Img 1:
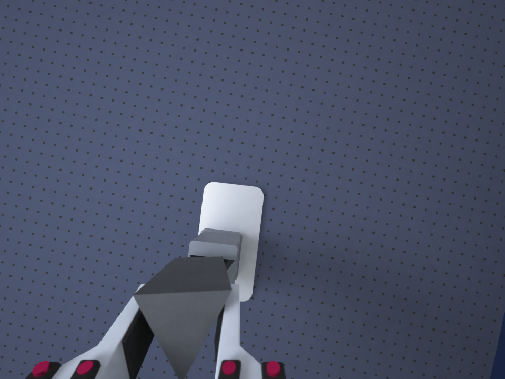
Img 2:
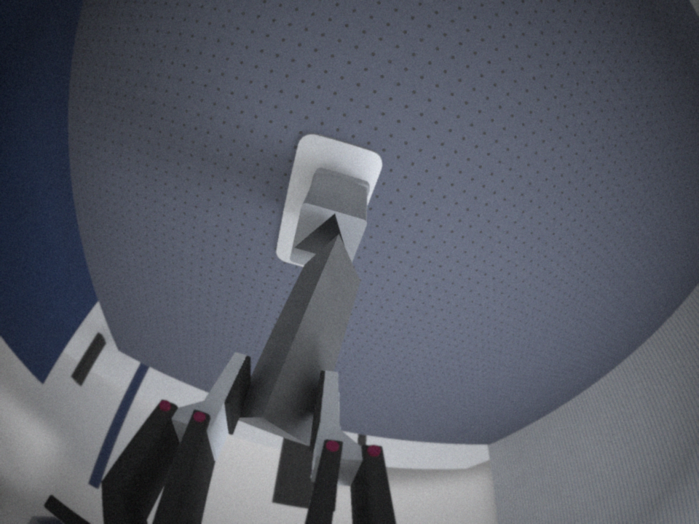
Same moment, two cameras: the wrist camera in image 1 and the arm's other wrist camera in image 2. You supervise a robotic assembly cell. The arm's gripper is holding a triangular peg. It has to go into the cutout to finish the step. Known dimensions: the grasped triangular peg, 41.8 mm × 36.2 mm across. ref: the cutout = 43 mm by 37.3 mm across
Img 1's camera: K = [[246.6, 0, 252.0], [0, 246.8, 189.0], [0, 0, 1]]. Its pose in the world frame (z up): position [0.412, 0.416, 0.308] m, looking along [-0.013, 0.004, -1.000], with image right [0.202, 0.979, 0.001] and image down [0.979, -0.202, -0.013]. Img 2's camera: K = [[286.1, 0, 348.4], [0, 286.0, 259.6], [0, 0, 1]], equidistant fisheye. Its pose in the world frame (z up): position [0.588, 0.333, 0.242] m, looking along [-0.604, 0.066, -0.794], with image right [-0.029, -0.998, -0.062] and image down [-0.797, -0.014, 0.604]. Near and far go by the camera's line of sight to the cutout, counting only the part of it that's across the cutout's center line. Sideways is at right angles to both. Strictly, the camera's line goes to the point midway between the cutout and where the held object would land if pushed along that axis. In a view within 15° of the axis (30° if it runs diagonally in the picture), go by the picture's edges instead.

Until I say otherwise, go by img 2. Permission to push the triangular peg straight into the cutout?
Not yet. Tilt the triangular peg's rear end 9° right and 7° to the near side, pivoting on its leading end. Turn it 7° clockwise, as seen from its rear end. Shift the triangular peg 8.2 mm left and 3.8 mm to the near side. Then push it straight in.
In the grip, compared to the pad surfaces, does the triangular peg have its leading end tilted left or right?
Right
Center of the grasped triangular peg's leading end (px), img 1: [198, 271]
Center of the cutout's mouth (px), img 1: [210, 270]
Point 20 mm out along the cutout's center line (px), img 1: [206, 277]
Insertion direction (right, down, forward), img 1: [0.00, 0.01, 1.00]
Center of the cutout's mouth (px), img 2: [325, 242]
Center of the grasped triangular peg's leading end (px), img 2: [334, 260]
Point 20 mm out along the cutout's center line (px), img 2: [322, 259]
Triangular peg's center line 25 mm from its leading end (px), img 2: [323, 287]
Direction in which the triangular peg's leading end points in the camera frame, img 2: [0.23, -0.66, 0.71]
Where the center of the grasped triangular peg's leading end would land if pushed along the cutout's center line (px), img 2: [336, 248]
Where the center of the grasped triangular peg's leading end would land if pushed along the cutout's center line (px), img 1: [202, 266]
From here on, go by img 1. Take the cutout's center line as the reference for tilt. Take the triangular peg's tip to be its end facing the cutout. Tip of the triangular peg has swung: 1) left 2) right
1
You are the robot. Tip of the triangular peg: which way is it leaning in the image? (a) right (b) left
b
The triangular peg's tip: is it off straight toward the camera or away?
Away, by 11°.
